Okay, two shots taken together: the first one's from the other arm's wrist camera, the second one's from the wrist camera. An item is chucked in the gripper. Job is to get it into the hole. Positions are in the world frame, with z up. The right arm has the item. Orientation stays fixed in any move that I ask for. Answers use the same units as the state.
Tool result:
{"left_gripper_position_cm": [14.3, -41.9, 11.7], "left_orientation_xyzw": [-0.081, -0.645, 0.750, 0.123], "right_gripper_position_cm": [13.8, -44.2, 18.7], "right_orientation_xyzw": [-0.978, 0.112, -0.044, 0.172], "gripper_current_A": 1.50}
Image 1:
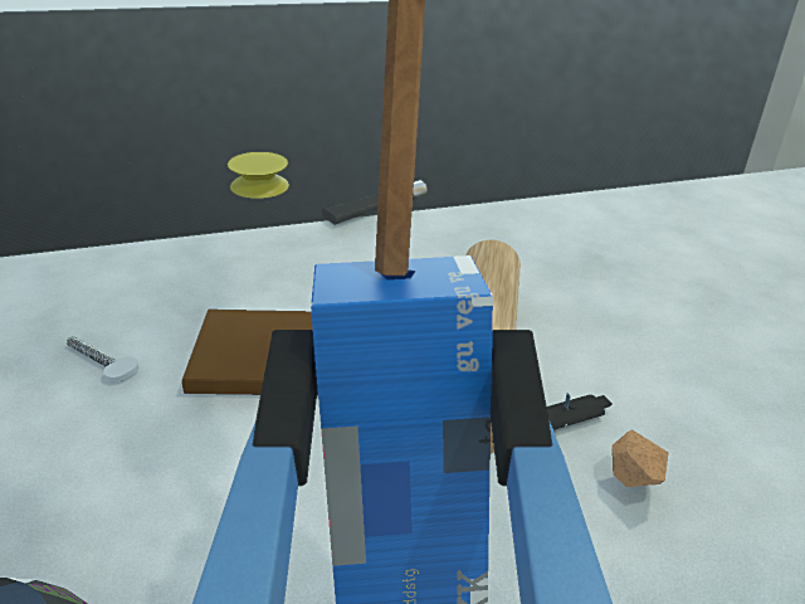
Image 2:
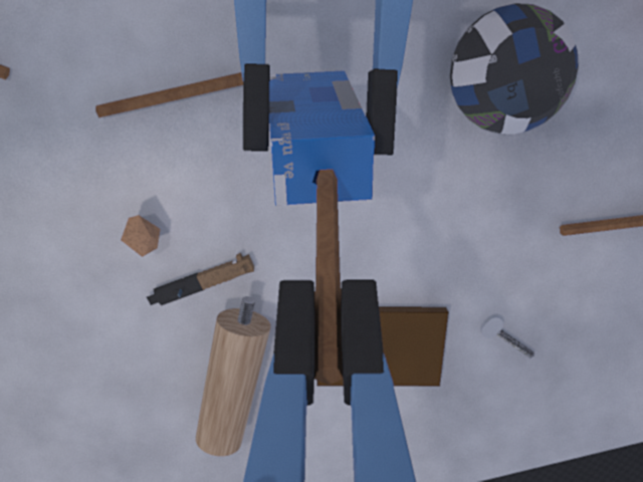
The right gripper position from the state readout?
[13.8, -44.2, 18.7]
